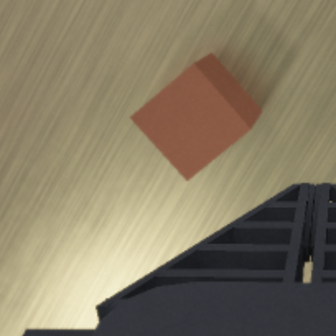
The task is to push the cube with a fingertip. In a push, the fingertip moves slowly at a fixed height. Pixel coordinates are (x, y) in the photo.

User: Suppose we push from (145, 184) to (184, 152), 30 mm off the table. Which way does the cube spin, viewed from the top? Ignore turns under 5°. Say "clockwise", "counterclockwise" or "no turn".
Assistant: counterclockwise
